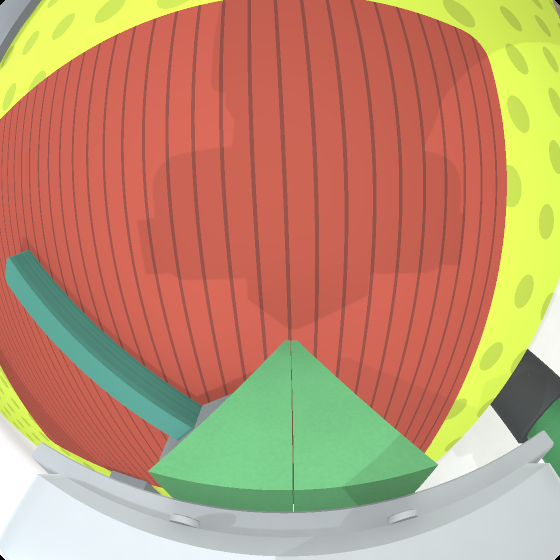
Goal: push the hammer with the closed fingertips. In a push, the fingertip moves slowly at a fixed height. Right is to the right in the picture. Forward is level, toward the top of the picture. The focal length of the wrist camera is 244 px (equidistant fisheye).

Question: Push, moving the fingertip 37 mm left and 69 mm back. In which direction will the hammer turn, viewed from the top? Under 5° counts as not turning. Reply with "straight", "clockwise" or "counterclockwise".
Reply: clockwise
